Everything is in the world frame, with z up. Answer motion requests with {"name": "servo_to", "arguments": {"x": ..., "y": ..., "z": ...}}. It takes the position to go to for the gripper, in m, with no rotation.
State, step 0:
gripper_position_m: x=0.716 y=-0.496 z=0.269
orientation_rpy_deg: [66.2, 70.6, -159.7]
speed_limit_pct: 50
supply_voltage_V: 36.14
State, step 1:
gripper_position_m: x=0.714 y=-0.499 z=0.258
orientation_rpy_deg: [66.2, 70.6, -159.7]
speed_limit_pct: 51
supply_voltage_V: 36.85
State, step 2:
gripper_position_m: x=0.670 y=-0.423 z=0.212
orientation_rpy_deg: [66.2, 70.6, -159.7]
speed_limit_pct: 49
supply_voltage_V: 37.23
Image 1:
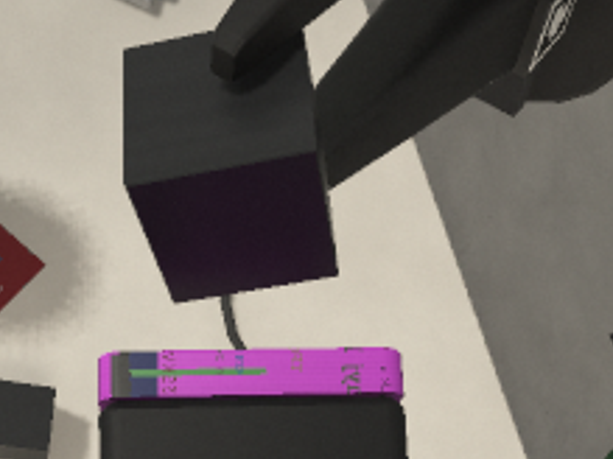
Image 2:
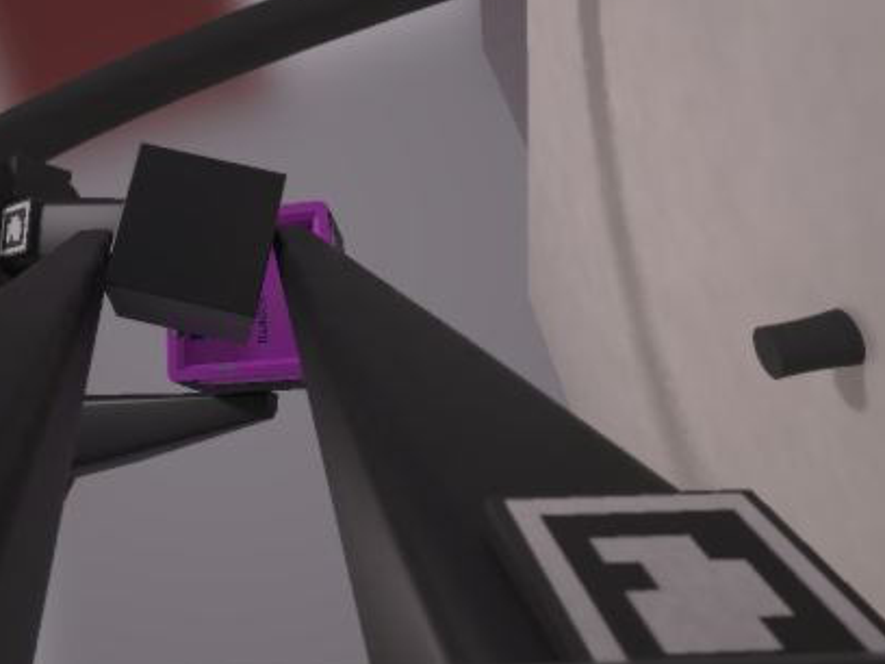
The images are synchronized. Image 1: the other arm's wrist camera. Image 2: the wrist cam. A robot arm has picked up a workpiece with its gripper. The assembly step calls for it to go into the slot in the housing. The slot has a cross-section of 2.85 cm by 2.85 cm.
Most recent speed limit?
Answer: 49%
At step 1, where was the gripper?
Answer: x=0.714 y=-0.499 z=0.258
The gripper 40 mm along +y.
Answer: {"name": "servo_to", "arguments": {"x": 0.670, "y": -0.383, "z": 0.212}}
